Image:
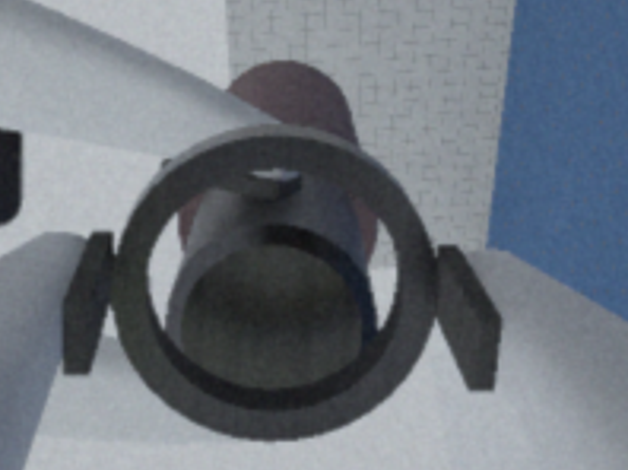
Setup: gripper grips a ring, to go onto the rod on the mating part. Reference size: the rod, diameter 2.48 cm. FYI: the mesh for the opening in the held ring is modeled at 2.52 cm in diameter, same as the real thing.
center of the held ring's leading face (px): [273, 276]
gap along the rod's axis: 10.5 mm
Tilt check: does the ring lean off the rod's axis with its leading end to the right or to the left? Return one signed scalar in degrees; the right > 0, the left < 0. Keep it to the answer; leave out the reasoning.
-3
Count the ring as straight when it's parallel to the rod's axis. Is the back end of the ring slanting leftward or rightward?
It slants rightward.
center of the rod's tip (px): [270, 332]
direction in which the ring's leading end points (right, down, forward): [-0.01, -0.24, 0.97]
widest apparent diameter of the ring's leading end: 314 px
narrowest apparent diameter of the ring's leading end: 293 px
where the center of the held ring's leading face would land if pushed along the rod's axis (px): [275, 244]
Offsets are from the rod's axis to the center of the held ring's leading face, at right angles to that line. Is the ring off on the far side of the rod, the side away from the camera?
No
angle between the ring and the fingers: 0 degrees
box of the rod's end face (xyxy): [180, 245, 361, 416]
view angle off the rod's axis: 22 degrees
